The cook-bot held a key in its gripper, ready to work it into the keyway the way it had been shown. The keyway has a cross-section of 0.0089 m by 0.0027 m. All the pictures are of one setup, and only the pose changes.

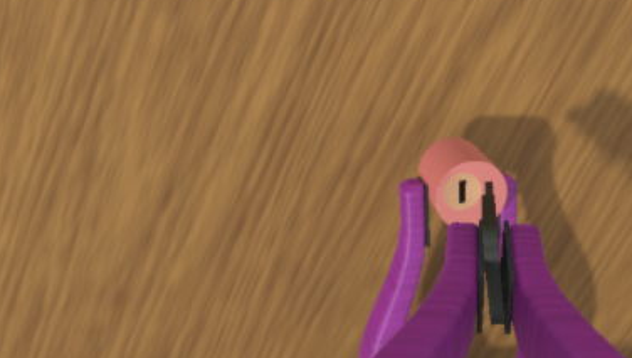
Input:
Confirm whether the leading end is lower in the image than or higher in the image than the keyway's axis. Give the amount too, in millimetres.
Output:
12.4 mm higher

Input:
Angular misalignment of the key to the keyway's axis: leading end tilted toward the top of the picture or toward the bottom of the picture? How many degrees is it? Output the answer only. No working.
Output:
5° up
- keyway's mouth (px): (462, 191)
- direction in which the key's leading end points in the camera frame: [0.01, -0.43, 0.90]

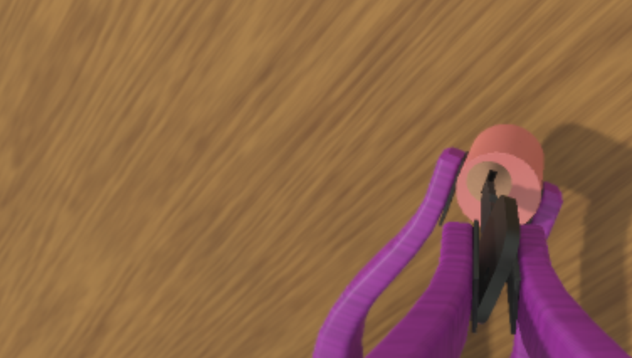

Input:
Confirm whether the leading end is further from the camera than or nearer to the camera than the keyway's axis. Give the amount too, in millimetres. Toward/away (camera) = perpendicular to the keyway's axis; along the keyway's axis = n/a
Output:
0.1 mm further

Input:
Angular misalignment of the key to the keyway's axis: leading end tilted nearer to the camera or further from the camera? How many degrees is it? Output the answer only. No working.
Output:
1° nearer
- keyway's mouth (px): (489, 182)
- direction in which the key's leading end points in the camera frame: [0.01, -0.43, 0.90]
